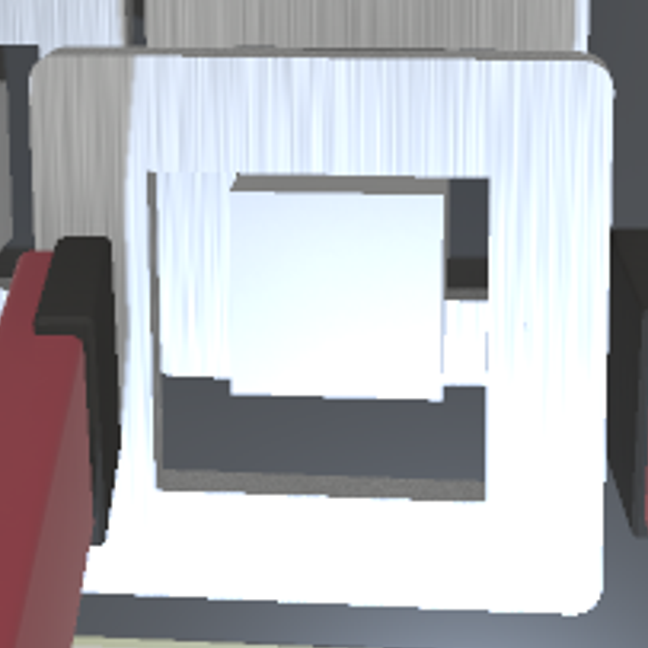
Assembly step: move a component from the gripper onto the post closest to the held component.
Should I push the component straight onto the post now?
Yes. It's lined up and straight, so guide it straight on.
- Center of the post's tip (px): x=335, y=296
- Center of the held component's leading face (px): x=322, y=321
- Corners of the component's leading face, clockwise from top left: x=40, y=45, x=610, y=51, x=597, y=590, x=58, y=567
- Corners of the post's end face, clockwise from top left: x=229, y=191, x=443, y=195, x=441, y=400, x=232, y=393
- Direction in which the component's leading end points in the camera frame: [0.11, -0.18, 0.98]
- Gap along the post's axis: 1.4 mm
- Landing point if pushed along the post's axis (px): x=323, y=316
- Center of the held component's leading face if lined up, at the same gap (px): x=334, y=300
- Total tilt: 0°
